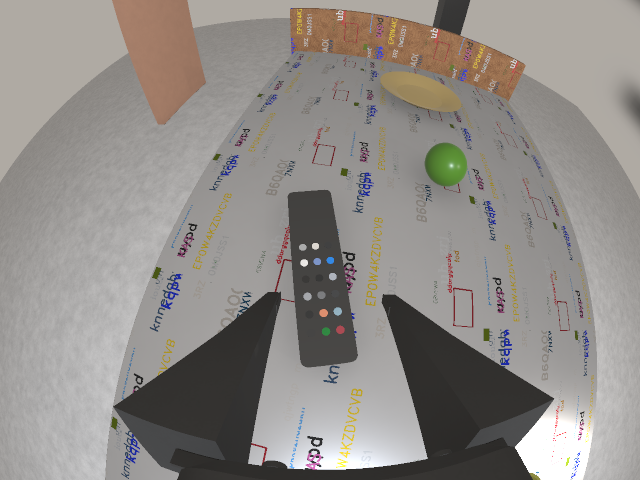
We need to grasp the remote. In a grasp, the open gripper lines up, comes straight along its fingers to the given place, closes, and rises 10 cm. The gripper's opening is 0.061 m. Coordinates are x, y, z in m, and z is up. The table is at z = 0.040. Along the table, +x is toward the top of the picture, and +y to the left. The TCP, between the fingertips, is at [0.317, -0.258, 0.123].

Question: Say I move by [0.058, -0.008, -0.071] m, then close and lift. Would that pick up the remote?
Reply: No

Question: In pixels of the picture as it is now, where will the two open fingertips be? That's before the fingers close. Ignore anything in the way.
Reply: [301, 258] and [365, 260]

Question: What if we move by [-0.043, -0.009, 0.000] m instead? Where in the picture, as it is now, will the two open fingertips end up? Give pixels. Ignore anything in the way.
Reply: [293, 368] and [401, 367]

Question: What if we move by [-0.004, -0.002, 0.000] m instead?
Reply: [283, 302] and [385, 304]
